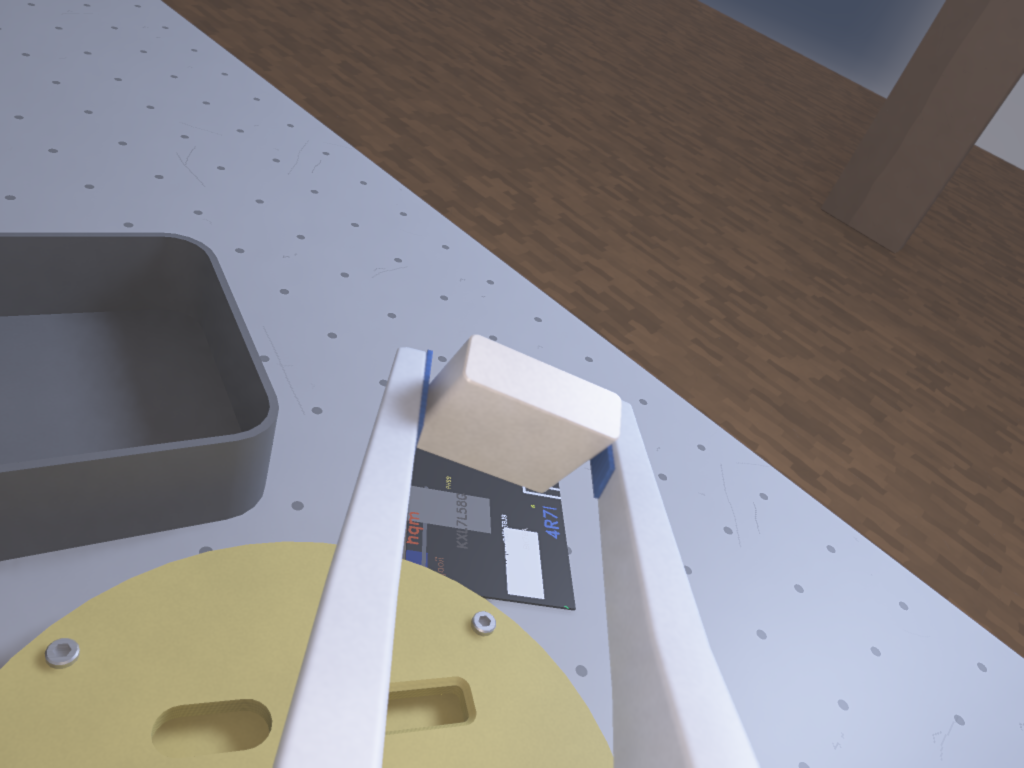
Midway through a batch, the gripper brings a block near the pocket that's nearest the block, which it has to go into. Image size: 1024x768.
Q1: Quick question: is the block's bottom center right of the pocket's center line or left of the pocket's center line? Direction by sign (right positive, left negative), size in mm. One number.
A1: -8
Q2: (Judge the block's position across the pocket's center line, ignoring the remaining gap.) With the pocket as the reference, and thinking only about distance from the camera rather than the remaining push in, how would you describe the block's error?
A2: Closer to the camera than the target
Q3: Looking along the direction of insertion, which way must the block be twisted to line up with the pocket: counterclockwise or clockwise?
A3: counterclockwise
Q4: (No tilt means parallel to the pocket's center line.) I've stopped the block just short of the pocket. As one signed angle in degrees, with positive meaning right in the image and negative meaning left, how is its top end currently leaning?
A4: 15.9°
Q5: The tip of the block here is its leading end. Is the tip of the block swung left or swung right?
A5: It's swung left.
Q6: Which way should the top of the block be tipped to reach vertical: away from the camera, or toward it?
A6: away
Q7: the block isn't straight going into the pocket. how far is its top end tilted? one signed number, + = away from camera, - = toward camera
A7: -13.8°
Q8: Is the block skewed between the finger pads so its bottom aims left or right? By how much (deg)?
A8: left, 11.8°
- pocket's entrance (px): [412, 705]
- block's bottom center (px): [480, 448]
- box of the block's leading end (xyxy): [402, 398, 550, 495]
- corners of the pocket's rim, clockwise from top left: [352, 692], [463, 681], [471, 718], [357, 732]
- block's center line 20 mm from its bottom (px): [537, 396]
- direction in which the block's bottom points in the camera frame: [-0.47, 0.46, 0.75]
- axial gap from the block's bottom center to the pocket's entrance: 90 mm
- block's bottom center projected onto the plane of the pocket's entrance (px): [377, 708]
